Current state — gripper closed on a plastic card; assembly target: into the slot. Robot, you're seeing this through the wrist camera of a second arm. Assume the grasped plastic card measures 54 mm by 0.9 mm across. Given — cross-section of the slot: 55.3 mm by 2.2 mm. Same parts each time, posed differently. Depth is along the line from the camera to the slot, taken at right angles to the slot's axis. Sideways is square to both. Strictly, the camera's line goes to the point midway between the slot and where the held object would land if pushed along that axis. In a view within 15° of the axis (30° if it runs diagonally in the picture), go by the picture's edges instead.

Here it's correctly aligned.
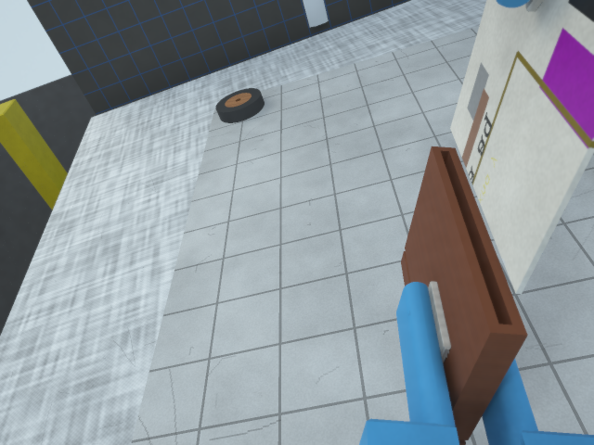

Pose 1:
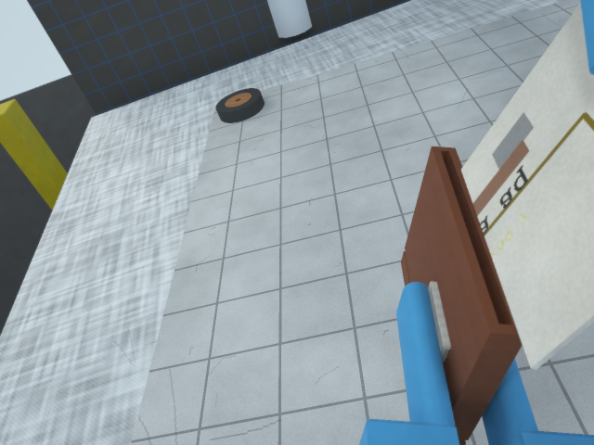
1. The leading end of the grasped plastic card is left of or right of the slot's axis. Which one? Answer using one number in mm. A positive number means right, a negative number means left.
5.4
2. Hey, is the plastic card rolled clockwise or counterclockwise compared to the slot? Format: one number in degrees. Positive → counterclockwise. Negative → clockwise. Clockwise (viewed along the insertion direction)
-2
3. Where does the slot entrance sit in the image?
(468, 219)
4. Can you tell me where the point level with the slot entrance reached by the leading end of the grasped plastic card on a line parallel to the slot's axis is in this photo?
(484, 258)
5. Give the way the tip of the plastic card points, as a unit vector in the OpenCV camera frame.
[-0.36, 0.72, 0.60]

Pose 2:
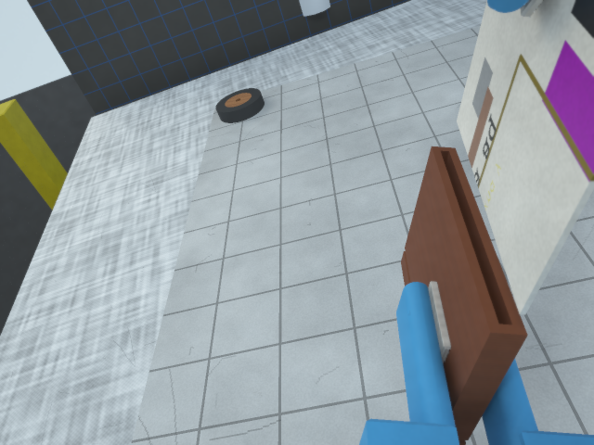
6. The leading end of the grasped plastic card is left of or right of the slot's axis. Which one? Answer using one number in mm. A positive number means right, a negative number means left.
1.3
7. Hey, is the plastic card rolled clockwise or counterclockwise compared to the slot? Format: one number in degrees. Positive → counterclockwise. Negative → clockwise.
0
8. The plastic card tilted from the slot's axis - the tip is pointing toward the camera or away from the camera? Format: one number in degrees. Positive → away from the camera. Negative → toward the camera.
6
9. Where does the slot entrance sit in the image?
(468, 219)
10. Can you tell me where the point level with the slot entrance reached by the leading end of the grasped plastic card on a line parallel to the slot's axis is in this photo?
(472, 230)
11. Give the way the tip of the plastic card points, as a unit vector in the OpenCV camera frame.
[0.01, 0.71, 0.70]

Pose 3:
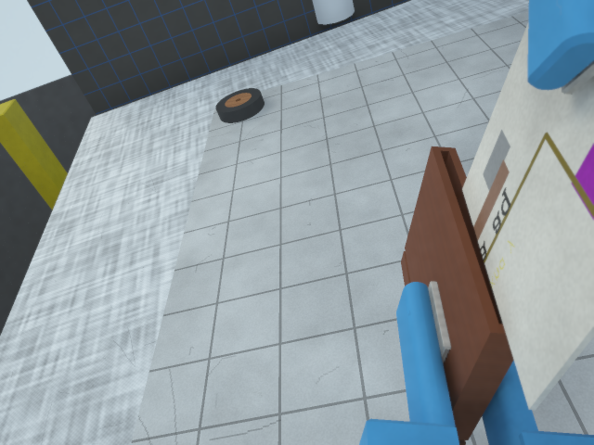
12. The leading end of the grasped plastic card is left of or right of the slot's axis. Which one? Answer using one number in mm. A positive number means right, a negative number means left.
7.3
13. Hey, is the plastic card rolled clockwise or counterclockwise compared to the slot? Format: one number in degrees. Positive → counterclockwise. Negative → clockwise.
-2
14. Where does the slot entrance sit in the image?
(468, 219)
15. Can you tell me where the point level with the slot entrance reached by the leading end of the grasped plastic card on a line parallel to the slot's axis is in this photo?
(489, 275)
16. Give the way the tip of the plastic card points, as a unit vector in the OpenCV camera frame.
[-0.11, 0.76, 0.64]

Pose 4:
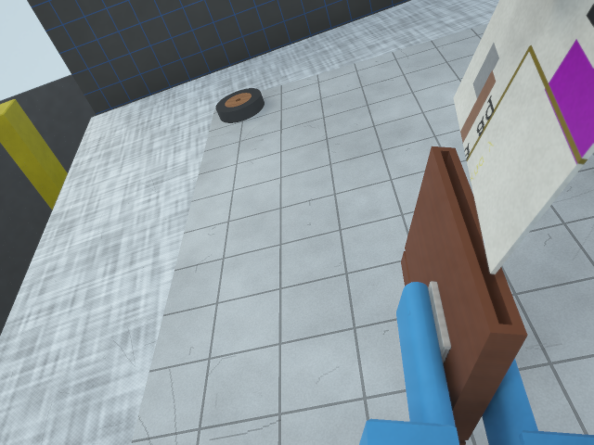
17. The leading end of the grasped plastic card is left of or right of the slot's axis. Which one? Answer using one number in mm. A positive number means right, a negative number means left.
-2.9
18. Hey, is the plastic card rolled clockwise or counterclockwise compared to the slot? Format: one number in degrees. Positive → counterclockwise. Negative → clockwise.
-1
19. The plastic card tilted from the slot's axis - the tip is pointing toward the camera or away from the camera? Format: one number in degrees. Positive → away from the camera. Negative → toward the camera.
6
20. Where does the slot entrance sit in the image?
(468, 219)
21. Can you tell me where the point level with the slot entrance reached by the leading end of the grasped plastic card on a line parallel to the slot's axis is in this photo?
(462, 195)
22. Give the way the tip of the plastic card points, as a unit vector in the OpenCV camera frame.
[-0.15, 0.64, 0.75]

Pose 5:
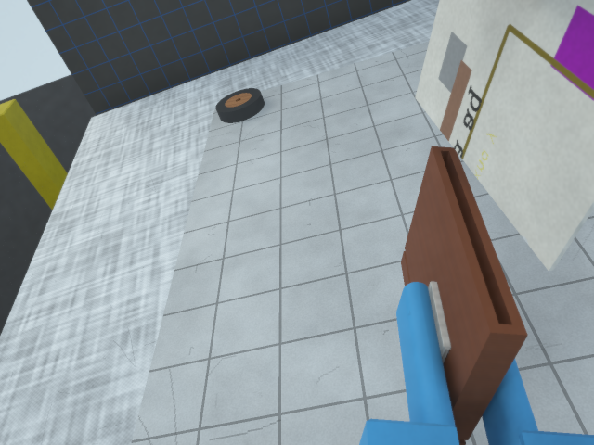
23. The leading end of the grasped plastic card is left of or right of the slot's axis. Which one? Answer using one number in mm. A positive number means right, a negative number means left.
-2.9
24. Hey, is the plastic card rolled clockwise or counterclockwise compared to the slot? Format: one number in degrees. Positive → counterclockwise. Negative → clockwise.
17
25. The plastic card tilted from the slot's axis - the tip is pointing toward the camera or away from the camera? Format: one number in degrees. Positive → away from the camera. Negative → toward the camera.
5
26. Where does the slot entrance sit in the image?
(468, 219)
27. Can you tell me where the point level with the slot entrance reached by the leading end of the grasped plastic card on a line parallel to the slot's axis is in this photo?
(457, 210)
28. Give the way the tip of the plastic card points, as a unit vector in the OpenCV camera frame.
[-0.05, 0.71, 0.71]

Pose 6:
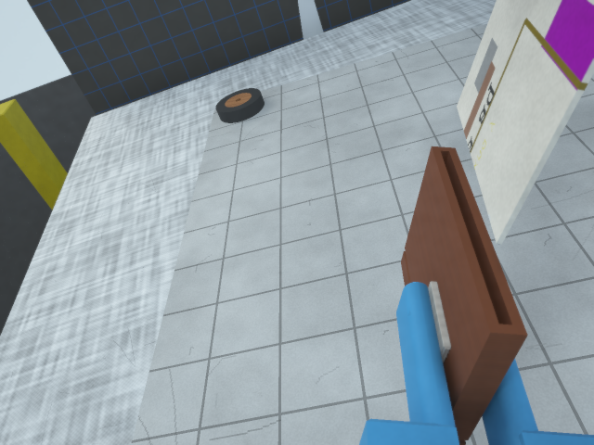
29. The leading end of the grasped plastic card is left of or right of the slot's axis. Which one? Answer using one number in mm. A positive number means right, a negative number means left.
-2.8
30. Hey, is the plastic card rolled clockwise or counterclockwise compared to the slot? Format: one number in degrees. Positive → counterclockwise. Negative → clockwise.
-5
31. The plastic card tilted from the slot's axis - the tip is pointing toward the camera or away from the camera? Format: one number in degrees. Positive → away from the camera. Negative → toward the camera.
-3
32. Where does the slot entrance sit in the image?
(468, 219)
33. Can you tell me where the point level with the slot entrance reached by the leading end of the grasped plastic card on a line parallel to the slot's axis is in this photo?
(461, 200)
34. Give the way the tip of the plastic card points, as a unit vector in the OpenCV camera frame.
[-0.14, 0.77, 0.62]

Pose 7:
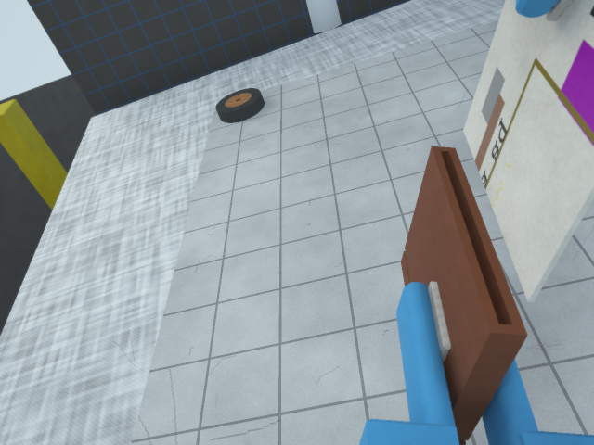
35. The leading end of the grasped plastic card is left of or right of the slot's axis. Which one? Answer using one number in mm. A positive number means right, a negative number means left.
2.6
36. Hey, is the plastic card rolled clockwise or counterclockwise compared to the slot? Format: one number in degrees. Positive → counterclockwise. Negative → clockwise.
-1
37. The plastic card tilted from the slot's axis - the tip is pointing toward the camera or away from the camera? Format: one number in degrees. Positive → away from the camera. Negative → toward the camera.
1
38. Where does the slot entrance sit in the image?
(468, 219)
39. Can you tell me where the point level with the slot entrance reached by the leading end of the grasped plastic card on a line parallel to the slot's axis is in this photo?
(482, 221)
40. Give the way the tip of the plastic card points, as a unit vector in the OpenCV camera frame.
[-0.06, 0.75, 0.66]
